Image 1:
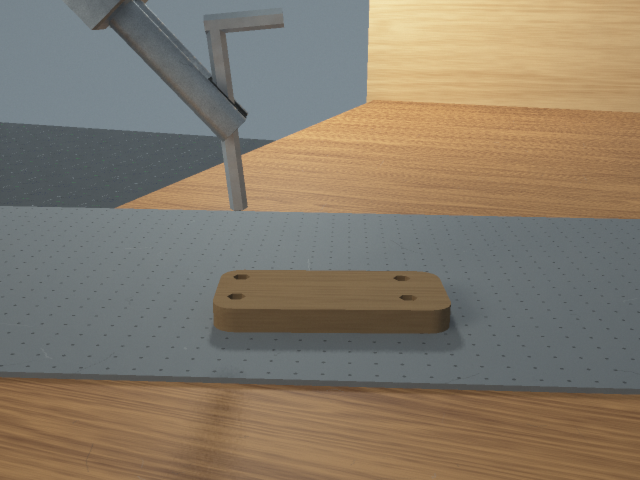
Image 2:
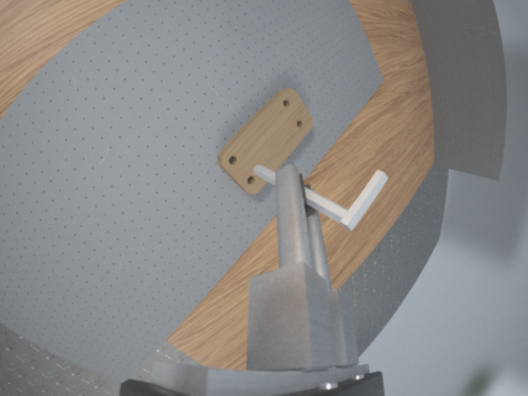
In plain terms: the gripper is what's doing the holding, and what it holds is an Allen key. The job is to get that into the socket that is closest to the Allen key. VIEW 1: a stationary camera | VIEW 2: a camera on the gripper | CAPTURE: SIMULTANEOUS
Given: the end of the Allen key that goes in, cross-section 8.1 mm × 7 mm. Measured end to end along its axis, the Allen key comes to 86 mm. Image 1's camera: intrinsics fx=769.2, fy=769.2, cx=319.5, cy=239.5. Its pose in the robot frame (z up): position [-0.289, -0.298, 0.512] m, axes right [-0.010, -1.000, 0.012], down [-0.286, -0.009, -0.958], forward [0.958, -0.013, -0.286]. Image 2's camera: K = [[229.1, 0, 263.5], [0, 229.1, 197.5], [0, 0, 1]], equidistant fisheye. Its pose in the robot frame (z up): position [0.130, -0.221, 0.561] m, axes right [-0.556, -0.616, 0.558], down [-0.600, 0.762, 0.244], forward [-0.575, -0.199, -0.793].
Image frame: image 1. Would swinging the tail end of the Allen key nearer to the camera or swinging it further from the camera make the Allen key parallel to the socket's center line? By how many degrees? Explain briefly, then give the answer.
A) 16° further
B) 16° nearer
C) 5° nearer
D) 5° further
If it were straight, the Allen key would be seen about 76° from end-on
It's seen about 71° from end-on
Its tail end leans 76 - 71 = 5° nearer to the camera, so its tip points further from the camera
Answer: D
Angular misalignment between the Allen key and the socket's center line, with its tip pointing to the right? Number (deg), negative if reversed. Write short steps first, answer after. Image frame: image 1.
Tip at (239, 208)
50 mm back along its center line: (224, 99)
If it were straight, that would be at (237, 97)
The difference has a component of 12.4 px to the left
At about 2.32 px/mm, that's 12.4 / 2.32 = 5.3 mm
Its tail end leans asin(5.3 / 50) = 6° that way, so its tip points to the right
Answer: 6
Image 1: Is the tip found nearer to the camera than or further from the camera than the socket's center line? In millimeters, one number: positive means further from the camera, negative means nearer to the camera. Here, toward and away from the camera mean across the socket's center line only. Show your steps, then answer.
Image 1: tip at (239, 208), socket at (241, 276)
Image 2: tip at (257, 169), socket at (232, 160)
Let g be the gap along the axis, d the offset away from image 1's camera, and s the offset to the right in image 1
s ≈ -0.5 mm
In image 1 it looks 31.1 mm out along the axis: 0.94 g + 0.33 d = 31.1
In image 2 it looks 18.5 mm out along the axis: 0.46 g - 0.8 d + 0.39 s = 18.5
Solving: g = 34.4 mm, d = -3.6 mm
Answer: -3.6
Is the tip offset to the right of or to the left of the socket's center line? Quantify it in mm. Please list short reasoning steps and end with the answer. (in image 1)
Tip at (239, 208), socket at (241, 276)
Gap along the axis ≈ 34.3 mm
Pushed straight in, it lands at (240, 279)
Its miss has a component of 1.2 px to the left
Scale that way ≈ 2.14 px/mm
Offset = 1.2 / 2.14 = 0.6 mm
Answer: Left, 0.6 mm
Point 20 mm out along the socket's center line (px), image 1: (240, 236)
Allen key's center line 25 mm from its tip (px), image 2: (278, 180)
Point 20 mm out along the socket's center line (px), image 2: (244, 163)
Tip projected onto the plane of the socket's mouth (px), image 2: (235, 163)
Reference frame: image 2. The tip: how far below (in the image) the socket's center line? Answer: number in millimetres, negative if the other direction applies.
2.1
